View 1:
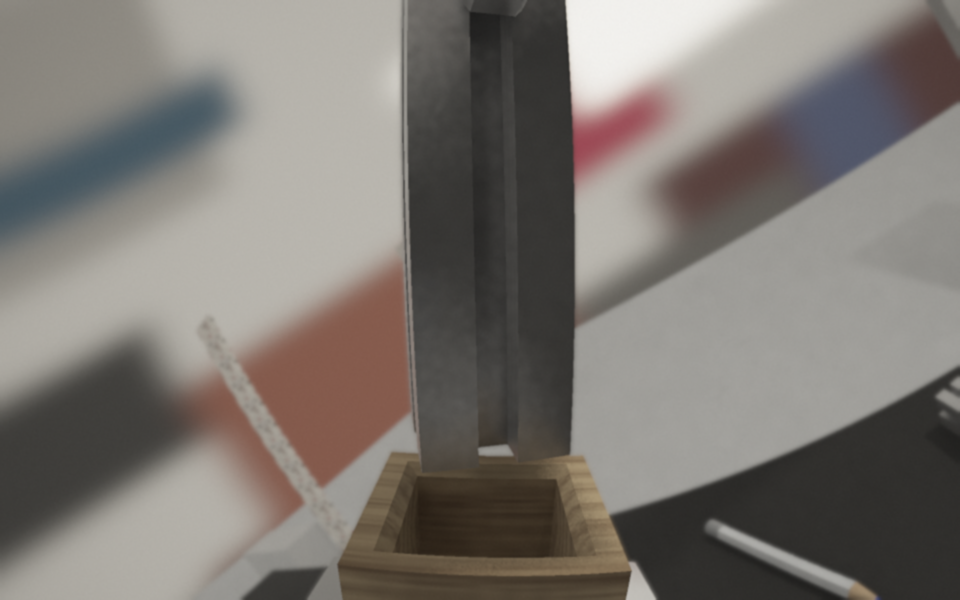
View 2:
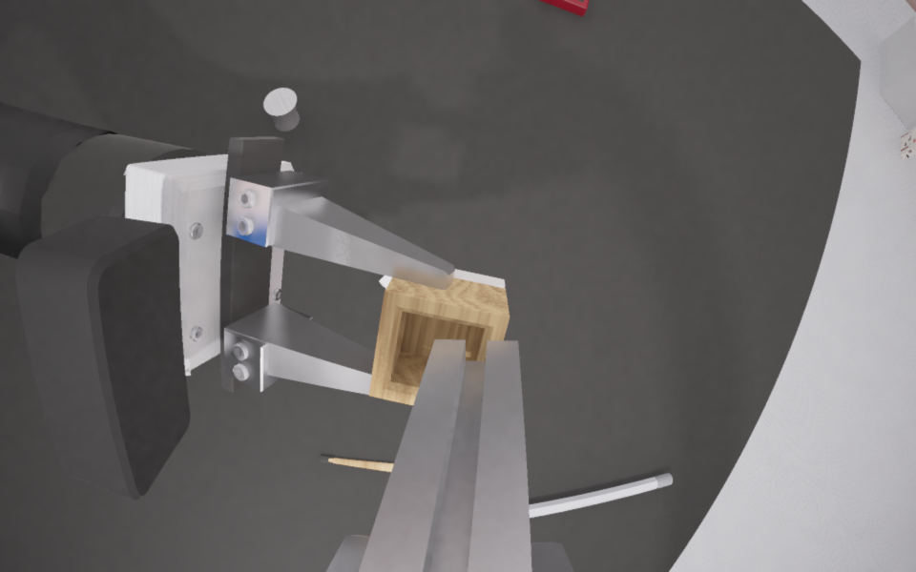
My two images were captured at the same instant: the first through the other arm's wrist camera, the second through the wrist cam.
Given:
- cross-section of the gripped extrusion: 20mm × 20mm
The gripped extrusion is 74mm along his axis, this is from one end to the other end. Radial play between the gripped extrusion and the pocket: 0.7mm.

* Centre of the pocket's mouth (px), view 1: [486, 503]
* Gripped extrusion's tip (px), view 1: [482, 434]
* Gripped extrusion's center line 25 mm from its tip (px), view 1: [479, 265]
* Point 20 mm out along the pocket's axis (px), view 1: [489, 357]
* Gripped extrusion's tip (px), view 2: [476, 376]
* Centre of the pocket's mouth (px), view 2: [435, 359]
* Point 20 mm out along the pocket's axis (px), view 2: [427, 402]
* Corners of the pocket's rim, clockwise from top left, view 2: [401, 313], [485, 331], [467, 401], [389, 384]
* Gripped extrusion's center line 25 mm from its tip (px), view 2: [469, 434]
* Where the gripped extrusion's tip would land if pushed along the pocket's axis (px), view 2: [476, 365]
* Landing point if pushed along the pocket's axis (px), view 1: [482, 468]
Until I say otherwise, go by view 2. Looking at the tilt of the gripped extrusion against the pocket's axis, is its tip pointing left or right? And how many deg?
Right, 3°
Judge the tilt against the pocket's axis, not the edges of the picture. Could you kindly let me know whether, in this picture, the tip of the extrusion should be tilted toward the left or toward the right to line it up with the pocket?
The tip should be tilted toward the left.
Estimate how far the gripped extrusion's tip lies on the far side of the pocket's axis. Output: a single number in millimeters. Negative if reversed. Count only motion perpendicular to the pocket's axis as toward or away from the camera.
0.6
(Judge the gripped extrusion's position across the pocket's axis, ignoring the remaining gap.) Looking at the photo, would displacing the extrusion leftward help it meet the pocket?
Yes
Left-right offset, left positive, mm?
-10.7 mm
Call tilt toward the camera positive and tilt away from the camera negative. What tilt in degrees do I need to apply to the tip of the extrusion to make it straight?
+2°
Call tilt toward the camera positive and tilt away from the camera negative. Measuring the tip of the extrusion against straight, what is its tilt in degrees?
-2°
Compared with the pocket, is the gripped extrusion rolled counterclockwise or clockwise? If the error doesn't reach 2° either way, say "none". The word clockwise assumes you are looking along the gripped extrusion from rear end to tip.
Counterclockwise
